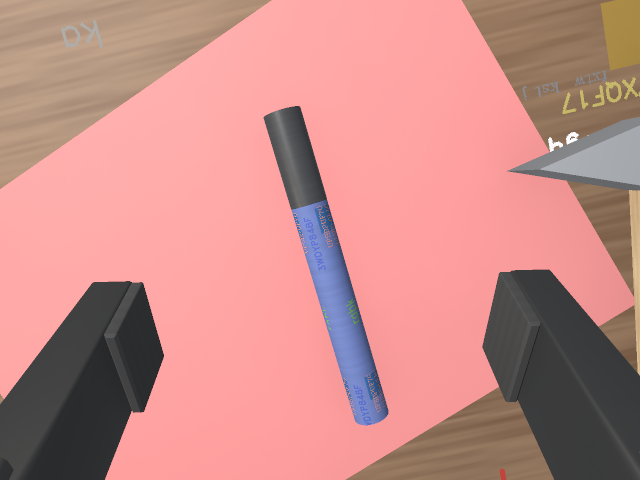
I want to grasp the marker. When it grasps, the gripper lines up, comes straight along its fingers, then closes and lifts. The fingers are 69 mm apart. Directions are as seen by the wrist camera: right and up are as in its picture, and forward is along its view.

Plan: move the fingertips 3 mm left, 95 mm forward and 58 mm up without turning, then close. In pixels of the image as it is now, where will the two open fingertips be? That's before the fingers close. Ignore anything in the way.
[229, 139] and [397, 134]

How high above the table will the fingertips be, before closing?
12 mm

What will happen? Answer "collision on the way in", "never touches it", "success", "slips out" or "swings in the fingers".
success

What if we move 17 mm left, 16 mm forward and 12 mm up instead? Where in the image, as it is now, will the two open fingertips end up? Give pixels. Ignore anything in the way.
[108, 257] and [395, 249]

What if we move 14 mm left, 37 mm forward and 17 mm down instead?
[151, 357] and [392, 350]

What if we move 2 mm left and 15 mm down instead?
[143, 392] and [477, 383]
